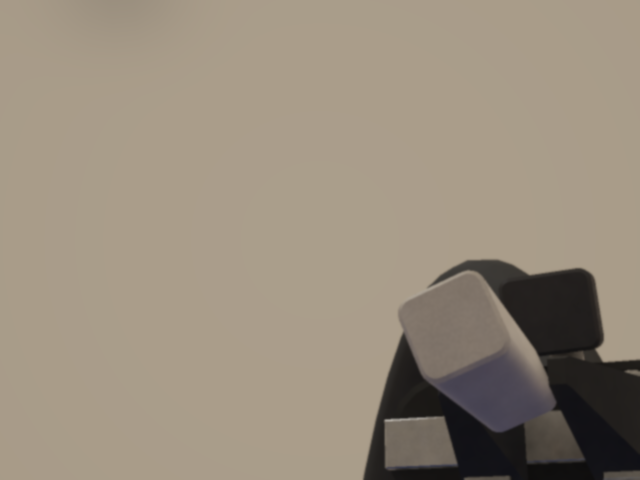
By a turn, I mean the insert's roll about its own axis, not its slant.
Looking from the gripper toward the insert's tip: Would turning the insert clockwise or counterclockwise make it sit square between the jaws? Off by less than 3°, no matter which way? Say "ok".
Counterclockwise
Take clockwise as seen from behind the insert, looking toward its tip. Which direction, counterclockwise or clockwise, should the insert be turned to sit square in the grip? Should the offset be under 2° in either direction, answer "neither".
Counterclockwise
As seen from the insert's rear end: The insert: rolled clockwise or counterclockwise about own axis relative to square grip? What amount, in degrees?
21° clockwise
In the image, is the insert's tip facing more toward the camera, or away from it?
Toward
